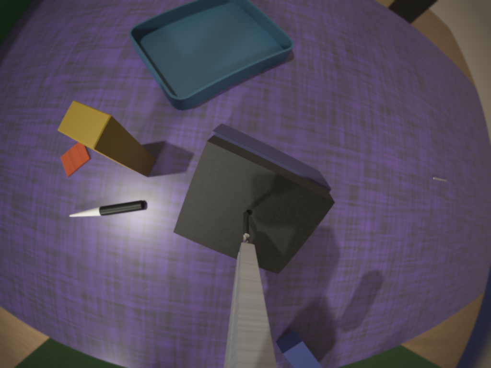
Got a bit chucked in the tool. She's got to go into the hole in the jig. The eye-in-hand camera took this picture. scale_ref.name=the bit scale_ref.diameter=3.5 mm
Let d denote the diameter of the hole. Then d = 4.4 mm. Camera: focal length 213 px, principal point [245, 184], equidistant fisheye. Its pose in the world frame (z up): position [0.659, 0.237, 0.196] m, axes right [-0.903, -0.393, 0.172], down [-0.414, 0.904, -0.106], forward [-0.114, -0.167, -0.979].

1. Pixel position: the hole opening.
[249, 212]
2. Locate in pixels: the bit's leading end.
[246, 213]
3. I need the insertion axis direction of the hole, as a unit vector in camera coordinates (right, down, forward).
[0.07, -0.41, 0.91]
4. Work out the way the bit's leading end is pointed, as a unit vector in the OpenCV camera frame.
[0.00, -0.42, 0.91]
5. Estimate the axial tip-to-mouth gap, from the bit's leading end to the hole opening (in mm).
2.4
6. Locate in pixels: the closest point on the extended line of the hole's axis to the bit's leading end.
[249, 214]
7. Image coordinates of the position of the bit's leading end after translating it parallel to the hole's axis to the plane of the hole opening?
[246, 211]
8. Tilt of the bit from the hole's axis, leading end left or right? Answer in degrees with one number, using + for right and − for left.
-4
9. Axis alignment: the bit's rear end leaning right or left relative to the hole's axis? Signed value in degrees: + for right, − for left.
4
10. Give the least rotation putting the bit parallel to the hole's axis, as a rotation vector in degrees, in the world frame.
[-1, 3, -2]
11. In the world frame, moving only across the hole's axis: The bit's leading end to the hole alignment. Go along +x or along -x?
-x
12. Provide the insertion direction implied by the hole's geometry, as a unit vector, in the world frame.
[0.00, -0.55, -0.83]
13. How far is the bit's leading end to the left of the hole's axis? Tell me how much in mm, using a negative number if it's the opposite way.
2.0
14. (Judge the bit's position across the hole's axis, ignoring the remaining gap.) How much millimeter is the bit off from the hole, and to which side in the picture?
2.0 mm to the left
